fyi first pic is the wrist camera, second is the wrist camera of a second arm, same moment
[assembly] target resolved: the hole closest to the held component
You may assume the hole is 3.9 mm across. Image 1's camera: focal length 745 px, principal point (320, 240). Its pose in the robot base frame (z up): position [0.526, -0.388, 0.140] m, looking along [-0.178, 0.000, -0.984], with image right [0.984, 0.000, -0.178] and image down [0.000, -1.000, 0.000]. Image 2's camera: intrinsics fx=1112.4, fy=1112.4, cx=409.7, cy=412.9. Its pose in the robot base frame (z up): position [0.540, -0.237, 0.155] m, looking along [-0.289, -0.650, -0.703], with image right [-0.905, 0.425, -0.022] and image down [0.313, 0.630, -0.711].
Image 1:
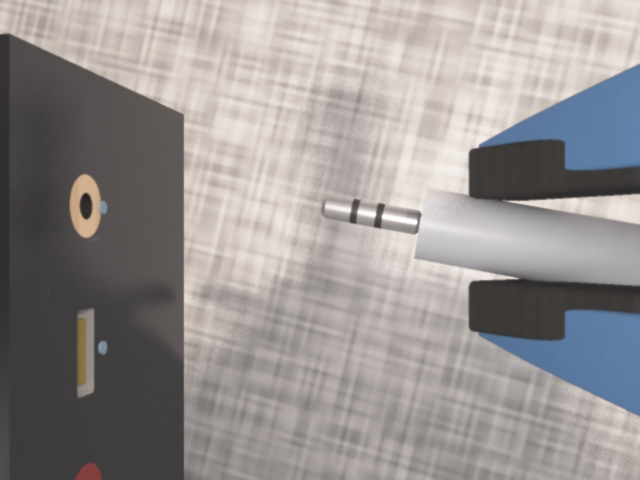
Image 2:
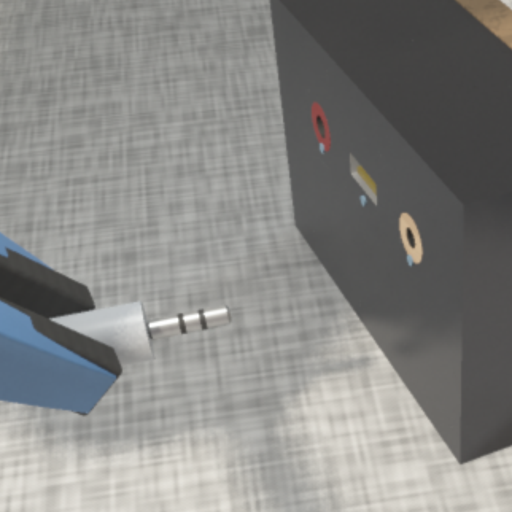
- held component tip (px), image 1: (323, 205)
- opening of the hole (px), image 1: (86, 206)
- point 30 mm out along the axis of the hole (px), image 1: (288, 204)
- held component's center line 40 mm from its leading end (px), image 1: (612, 257)
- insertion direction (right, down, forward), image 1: [-0.98, 0.00, 0.18]
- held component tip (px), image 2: (230, 314)
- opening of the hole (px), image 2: (410, 238)
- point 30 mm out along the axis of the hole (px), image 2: (249, 285)
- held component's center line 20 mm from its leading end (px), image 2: (111, 337)
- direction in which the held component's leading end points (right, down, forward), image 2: [0.97, -0.21, 0.15]
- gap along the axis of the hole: 34.0 mm
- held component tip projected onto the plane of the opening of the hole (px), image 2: (411, 259)
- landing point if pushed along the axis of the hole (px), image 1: (101, 207)
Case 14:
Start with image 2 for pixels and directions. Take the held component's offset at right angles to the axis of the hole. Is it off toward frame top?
No
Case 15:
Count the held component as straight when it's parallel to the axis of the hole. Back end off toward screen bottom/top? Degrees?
Toward screen top, 5.4°
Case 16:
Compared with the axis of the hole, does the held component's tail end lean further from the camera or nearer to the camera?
further
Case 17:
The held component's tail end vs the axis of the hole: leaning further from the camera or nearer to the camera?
further
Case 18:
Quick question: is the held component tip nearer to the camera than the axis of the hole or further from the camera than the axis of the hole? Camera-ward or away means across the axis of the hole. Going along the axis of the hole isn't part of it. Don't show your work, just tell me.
further
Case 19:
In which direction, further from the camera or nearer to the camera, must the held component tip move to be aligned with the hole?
nearer
